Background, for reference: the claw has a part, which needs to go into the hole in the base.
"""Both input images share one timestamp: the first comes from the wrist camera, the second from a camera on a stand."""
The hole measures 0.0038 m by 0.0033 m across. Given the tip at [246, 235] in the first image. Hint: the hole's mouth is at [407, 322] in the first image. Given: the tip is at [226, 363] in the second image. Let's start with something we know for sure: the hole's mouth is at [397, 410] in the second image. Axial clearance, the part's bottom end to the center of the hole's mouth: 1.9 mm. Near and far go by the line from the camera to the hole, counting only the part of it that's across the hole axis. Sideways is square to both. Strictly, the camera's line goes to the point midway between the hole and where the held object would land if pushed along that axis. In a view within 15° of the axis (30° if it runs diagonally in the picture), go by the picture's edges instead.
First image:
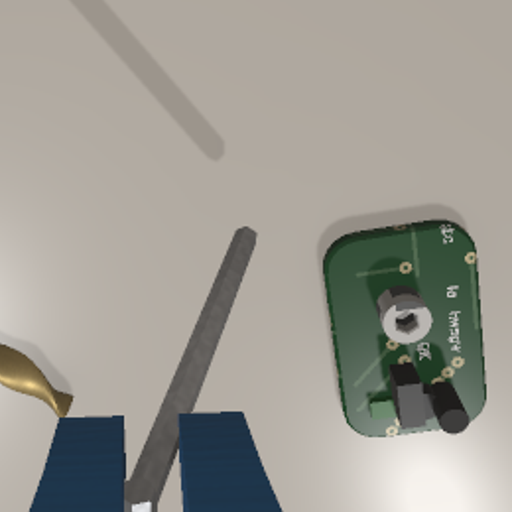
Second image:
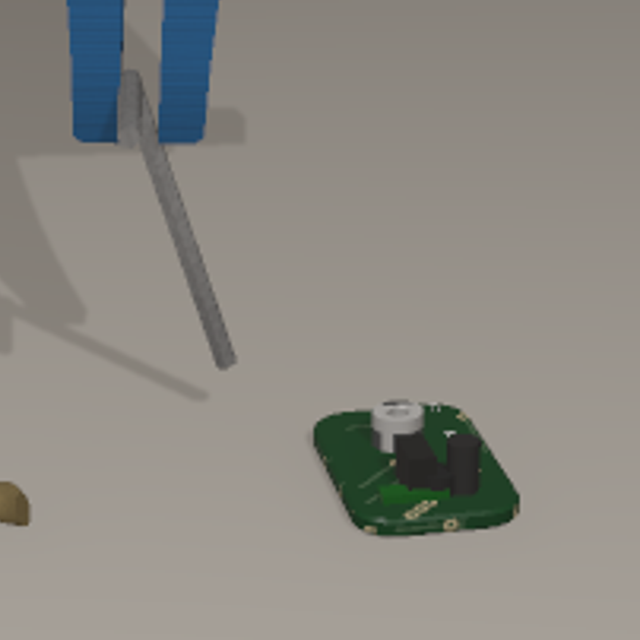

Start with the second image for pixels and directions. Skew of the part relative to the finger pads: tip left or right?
Right
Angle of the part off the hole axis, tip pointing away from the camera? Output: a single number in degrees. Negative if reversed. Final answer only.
9
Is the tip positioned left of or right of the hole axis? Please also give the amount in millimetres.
Left, 26 mm
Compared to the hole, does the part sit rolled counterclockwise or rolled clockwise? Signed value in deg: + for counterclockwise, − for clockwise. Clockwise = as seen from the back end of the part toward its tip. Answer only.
-9
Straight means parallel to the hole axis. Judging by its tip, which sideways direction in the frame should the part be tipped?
Left
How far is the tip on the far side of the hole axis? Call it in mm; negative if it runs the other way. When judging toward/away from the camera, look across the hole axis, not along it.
15
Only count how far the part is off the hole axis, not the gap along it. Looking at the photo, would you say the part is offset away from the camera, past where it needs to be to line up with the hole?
Yes
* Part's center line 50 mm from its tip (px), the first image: [140, 499]
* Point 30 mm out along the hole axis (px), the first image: [466, 446]
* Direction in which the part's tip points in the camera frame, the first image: [0.30, -0.46, 0.84]
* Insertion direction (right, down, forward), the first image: [0.04, -0.34, 0.94]
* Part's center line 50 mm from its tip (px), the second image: [131, 87]
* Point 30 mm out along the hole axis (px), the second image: [401, 222]
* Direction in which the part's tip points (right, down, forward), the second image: [0.38, 0.76, 0.53]
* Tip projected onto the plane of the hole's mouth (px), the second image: [227, 374]
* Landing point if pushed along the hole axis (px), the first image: [245, 230]
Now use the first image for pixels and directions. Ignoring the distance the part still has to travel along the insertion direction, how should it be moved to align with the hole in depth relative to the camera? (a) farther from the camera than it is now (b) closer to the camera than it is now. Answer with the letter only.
a
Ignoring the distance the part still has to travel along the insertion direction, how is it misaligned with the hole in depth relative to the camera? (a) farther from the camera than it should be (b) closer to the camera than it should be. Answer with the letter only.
b
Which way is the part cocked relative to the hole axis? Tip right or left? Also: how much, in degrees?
Right, 17 deg
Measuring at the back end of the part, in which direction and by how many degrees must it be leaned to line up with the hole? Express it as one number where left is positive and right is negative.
-17°
